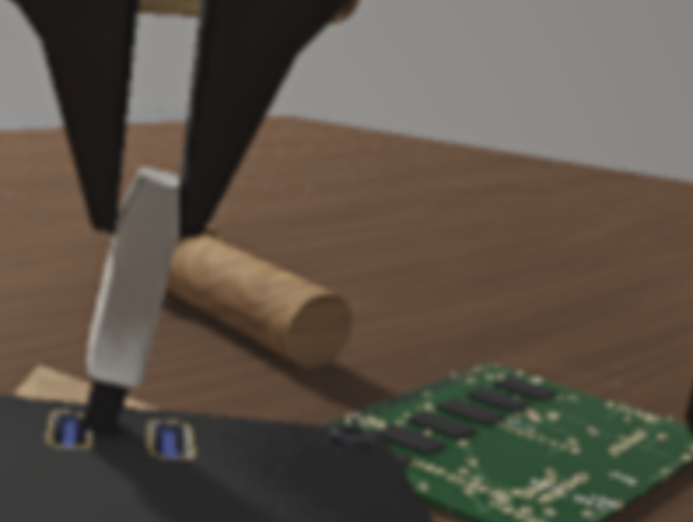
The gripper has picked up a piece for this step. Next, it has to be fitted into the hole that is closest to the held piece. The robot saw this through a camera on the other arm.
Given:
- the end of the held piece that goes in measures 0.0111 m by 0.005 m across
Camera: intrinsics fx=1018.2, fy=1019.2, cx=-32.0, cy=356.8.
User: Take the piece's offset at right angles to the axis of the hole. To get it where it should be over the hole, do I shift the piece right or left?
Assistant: left

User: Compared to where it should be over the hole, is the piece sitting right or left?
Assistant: right

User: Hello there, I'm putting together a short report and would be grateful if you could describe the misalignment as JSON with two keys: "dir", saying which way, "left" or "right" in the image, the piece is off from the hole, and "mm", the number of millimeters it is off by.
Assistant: {"dir": "right", "mm": 4.2}

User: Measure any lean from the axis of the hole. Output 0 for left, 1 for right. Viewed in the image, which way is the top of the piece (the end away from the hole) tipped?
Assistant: 1

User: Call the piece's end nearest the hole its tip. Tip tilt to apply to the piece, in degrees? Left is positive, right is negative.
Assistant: -7°
